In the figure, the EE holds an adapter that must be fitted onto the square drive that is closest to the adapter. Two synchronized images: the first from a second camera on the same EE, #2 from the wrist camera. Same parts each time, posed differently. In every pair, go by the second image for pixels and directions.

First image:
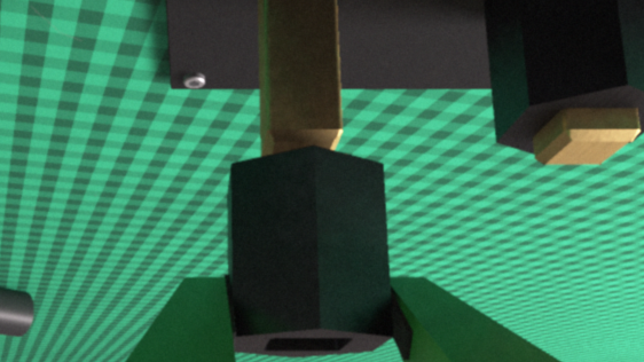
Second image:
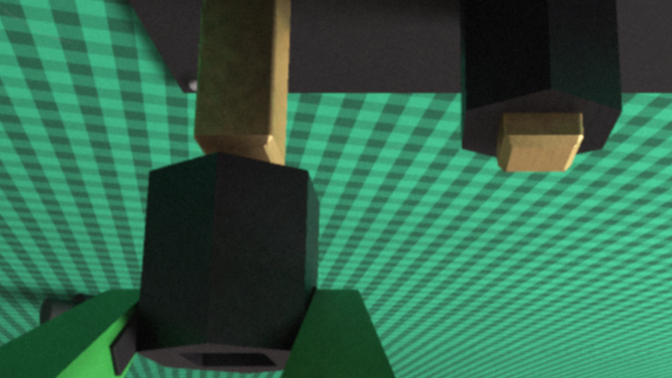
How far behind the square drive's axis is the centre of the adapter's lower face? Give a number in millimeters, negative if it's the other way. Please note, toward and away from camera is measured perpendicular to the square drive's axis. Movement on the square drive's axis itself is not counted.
0.0
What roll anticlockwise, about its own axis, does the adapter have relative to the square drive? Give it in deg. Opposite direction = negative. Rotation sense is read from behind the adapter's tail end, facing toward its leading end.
0
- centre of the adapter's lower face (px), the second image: (239, 186)

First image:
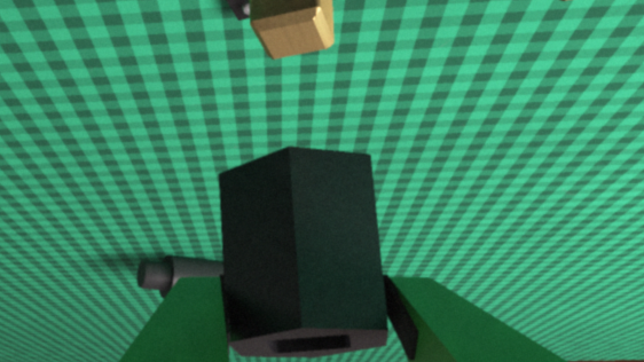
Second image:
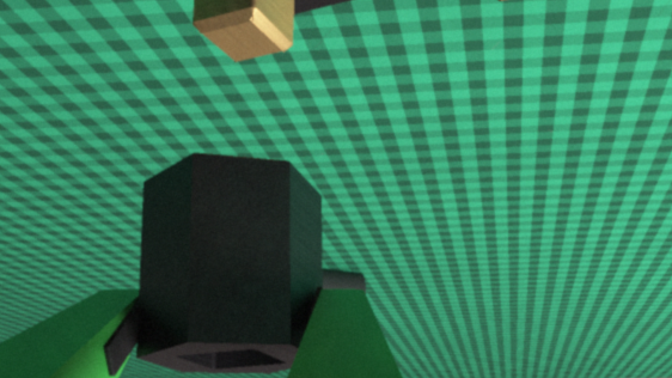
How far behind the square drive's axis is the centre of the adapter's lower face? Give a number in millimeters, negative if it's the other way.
-0.1
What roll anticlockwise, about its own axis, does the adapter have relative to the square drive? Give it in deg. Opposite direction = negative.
-9
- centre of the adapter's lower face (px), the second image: (235, 187)

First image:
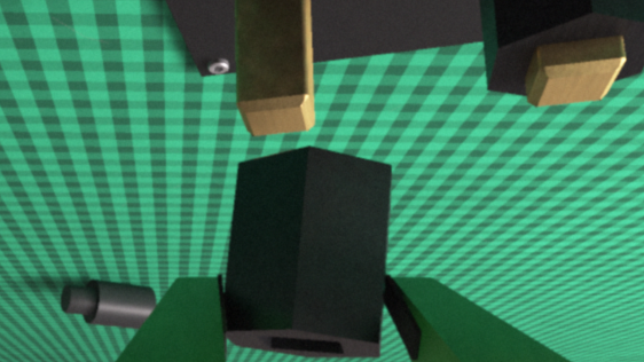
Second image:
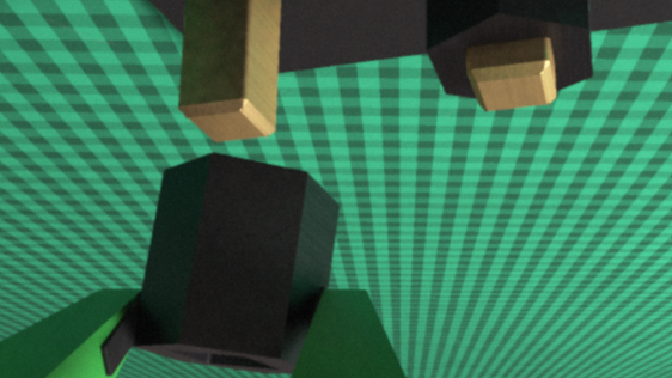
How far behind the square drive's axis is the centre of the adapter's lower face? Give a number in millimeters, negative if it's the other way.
-5.9
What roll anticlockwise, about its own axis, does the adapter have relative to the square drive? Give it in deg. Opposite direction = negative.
0
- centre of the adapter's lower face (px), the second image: (254, 186)
